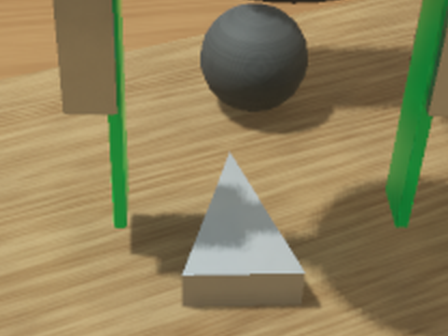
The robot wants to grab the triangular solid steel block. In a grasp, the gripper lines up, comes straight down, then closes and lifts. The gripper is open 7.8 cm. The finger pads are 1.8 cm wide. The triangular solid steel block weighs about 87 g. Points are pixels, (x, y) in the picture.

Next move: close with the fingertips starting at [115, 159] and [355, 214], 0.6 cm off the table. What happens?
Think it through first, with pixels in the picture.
Way in: clear.
The fingers overlap it by 0.6 cm from their tips.
Width at the pads: 1.3 cm
Once gripped, the pads press on it about 15° from head-on.
Weight: about 87 g
Center of mass: [237, 245], 2.5 cm horizontally from the middle of where it's gripped
The pads can hold that.
Answer: It's held firmly, and lifts cleanly.
